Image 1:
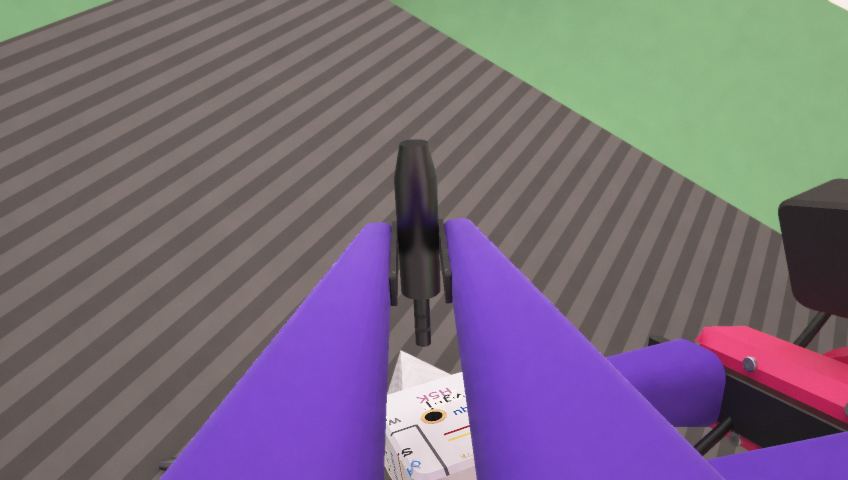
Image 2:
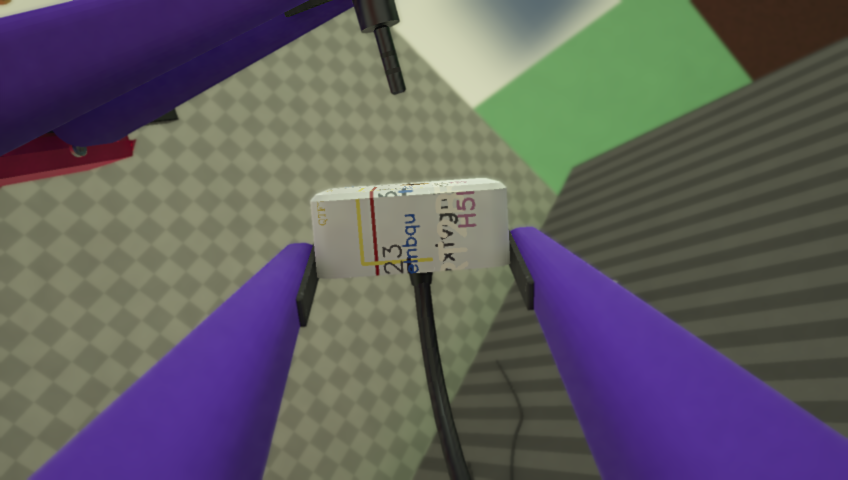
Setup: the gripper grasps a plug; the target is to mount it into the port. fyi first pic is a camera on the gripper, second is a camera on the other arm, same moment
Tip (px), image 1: (423, 344)
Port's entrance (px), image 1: (433, 416)
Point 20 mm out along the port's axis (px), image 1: (420, 338)
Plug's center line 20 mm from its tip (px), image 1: (419, 264)
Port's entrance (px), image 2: (414, 184)
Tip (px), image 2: (399, 93)
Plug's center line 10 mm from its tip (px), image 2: (386, 46)
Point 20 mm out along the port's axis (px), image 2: (408, 89)
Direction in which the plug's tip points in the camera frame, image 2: [0.27, 0.95, 0.18]
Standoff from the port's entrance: 19.3 mm
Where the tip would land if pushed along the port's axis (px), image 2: (405, 185)
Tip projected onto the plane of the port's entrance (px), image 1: (435, 420)
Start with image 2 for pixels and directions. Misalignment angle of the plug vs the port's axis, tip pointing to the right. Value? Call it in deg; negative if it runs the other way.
12
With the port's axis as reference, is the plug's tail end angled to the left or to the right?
Left
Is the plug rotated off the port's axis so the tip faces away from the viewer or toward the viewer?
Away
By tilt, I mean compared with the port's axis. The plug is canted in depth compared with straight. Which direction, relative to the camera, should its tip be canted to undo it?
Toward the camera
